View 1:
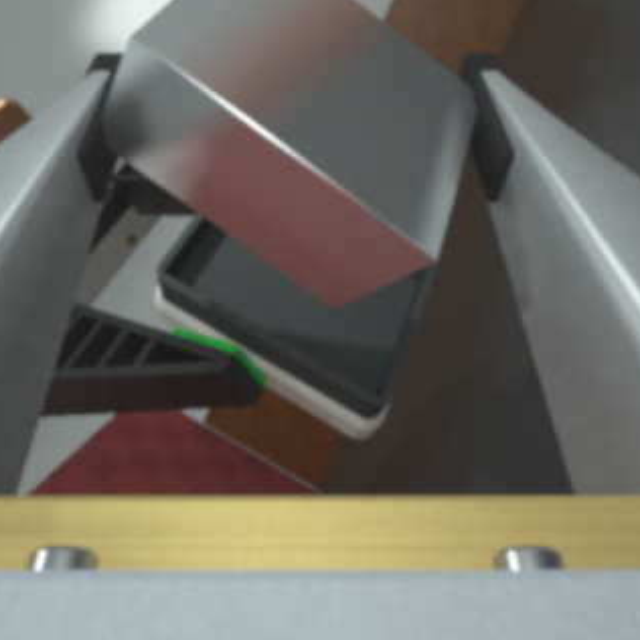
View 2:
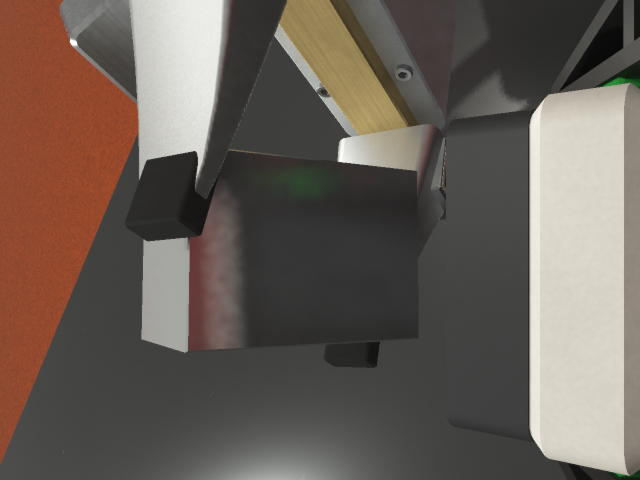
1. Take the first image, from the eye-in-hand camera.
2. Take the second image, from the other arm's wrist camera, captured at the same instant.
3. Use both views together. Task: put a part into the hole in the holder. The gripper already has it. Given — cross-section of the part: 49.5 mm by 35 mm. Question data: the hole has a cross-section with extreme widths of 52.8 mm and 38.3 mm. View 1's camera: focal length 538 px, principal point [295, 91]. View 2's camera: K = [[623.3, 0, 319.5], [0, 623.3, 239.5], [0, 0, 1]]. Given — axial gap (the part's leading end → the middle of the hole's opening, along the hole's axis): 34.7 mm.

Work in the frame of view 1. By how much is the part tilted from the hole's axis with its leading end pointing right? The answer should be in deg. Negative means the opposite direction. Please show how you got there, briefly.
Leading end at [261, 153]
20 mm back along its center line: [309, 99]
If it were straight, that would be at [267, 80]
The difference has a component of 44.6 px right
At about 6.13 px/mm, that's 44.6 / 6.13 = 7.3 mm
Its back end leans asin(7.3 / 20) = 21° that way, so its leading end points left
=> -21

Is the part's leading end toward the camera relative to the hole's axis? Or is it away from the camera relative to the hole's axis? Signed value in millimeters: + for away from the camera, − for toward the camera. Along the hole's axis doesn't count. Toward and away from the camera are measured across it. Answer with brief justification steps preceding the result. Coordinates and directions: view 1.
View 1: leading end at [261, 153], hole at [305, 257]
View 2: leading end at [315, 251], hole at [522, 266]
Let g be the gap along the axis, d the offset away from view 1's camera, and s the offset to the right in view 1
s ≈ -12.4 mm
In view 1 it looks 16.3 mm out along the axis: 0.45 g + 0.89 d + 0.09 s = 16.3
In view 2 it looks 36.9 mm out along the axis: 0.94 g + 0.1 d - 0.32 s = 36.9
Solving: g = 34.8 mm, d = 2.0 mm
=> 2.0

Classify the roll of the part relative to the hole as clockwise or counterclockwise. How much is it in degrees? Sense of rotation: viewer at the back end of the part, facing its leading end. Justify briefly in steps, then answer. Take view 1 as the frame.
Across its leading end, its midline runs from [155, 75] to [365, 229]
Matched to the hole, that would run from [158, 72] to [363, 233]
So it's rolled about 3° counterclockwise
=> counterclockwise, 3 degrees

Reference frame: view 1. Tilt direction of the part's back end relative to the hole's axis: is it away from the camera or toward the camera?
toward

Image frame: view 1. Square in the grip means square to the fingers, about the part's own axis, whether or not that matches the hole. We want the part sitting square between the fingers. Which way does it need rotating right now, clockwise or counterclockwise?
It needs rotating counterclockwise, by 27°.

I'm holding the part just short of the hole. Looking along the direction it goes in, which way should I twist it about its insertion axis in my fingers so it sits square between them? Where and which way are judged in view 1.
Counterclockwise

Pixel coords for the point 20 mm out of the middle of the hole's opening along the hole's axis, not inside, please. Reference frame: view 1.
[315, 213]

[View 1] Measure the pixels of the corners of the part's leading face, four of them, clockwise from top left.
[203, 26], [391, 164], [332, 310], [93, 138]

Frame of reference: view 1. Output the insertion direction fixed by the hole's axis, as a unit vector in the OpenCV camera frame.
[-0.09, 0.68, 0.73]

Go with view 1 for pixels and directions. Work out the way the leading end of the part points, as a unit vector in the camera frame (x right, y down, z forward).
[-0.44, 0.52, 0.73]

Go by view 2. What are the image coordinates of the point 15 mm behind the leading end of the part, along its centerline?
[279, 254]

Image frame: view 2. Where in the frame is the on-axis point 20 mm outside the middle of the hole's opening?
[417, 263]

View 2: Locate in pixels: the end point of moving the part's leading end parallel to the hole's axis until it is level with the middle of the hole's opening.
[493, 253]

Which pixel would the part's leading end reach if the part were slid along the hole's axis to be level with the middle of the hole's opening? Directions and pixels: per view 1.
[254, 241]

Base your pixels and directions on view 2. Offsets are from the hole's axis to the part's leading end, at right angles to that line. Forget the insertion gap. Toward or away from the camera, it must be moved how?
Away from the camera

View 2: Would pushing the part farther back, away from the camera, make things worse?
No
